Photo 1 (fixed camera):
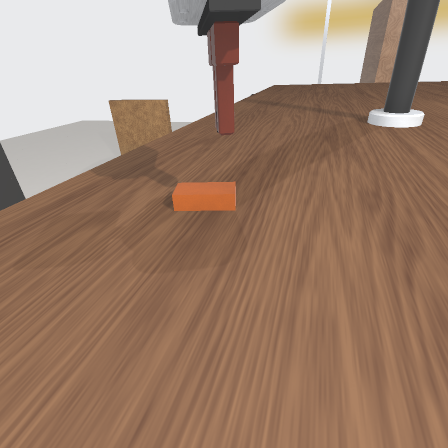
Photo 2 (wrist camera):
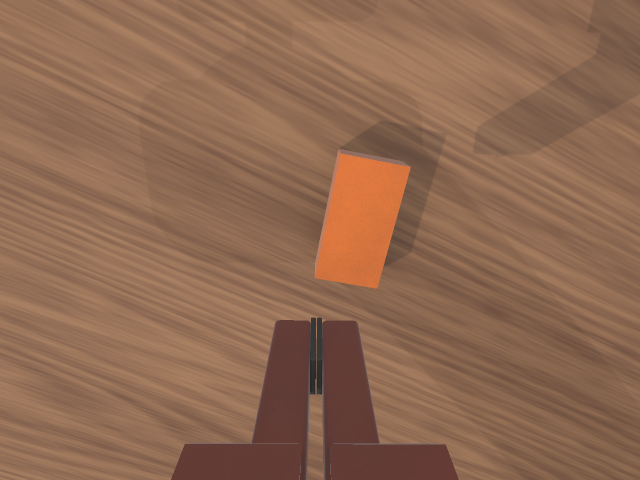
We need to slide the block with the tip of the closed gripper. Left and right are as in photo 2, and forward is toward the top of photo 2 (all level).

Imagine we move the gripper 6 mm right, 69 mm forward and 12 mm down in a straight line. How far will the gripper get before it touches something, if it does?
All the way
